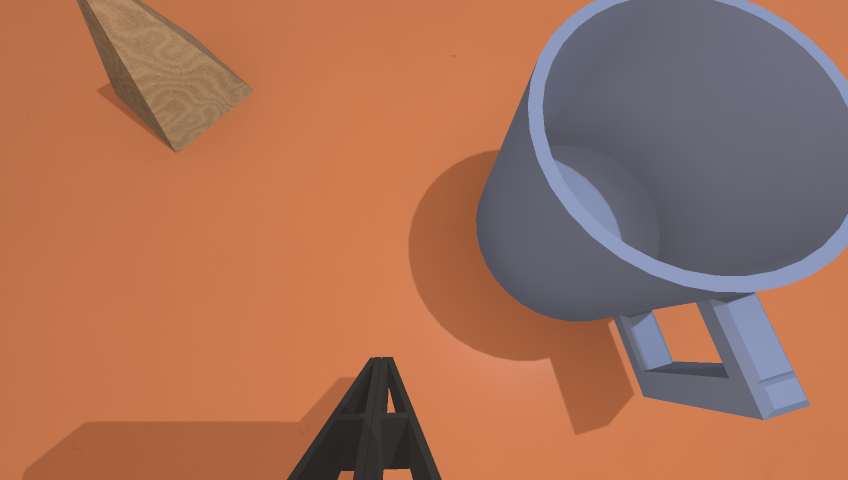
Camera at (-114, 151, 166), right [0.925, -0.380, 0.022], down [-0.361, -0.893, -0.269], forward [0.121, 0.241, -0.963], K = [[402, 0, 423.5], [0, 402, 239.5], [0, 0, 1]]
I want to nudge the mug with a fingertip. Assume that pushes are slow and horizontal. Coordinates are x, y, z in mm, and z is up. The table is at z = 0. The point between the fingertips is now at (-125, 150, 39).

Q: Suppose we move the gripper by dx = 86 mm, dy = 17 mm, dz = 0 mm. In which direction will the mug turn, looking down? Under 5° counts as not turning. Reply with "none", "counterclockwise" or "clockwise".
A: none

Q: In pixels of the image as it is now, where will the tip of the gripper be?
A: (602, 220)

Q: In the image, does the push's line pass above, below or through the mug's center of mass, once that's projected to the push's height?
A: Through it

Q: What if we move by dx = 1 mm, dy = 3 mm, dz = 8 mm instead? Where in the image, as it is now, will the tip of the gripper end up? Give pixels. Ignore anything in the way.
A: (378, 359)
